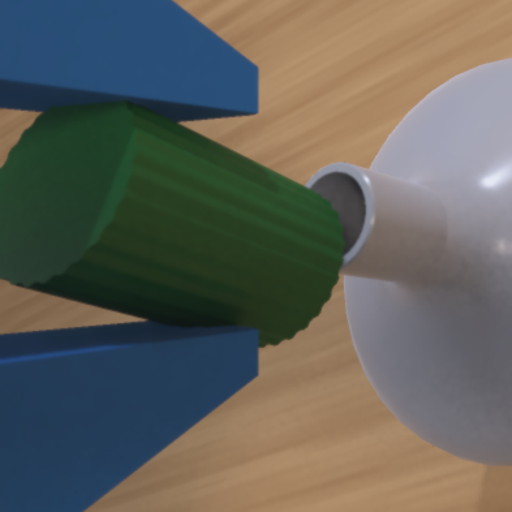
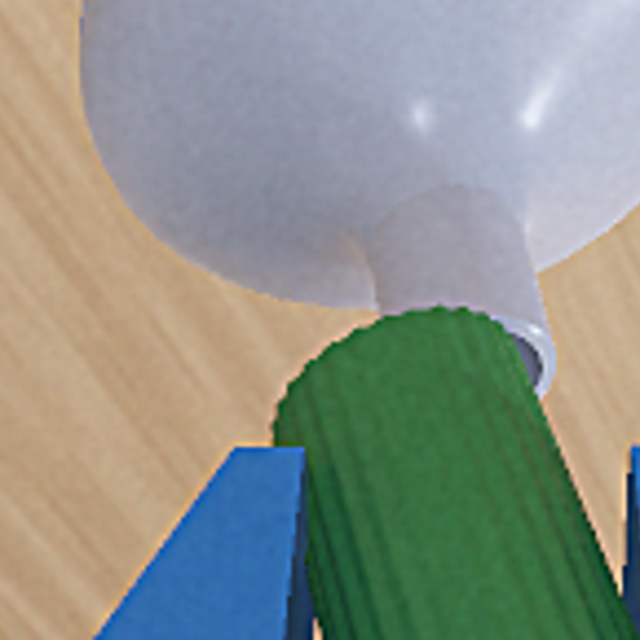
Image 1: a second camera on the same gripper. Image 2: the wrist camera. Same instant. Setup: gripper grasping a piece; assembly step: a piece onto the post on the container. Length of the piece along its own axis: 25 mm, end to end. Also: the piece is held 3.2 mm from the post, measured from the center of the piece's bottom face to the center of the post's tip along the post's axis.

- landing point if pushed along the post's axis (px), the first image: [301, 269]
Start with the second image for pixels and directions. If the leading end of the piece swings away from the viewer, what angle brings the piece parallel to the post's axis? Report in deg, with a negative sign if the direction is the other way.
4
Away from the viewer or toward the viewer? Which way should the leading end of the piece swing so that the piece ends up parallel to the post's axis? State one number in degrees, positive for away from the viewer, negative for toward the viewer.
4
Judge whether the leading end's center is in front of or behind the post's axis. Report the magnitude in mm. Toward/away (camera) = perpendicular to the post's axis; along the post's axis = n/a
in front, 4 mm
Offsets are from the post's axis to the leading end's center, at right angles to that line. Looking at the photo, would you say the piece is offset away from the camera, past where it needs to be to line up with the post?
No
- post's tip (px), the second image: [473, 378]
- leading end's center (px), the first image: [278, 266]
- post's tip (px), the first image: [331, 216]
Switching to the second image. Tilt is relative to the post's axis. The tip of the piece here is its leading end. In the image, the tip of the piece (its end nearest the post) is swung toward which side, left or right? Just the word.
left
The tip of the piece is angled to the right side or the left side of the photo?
It is angled to the left side.
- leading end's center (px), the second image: [396, 396]
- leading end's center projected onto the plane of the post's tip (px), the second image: [390, 357]
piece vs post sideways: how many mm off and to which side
6 mm, left
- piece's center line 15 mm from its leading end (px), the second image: [467, 608]
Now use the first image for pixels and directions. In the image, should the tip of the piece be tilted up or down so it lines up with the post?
up
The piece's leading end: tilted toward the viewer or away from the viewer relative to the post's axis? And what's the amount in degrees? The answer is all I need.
away, 2 degrees
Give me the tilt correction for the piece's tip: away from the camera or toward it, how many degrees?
Toward the camera, 2°
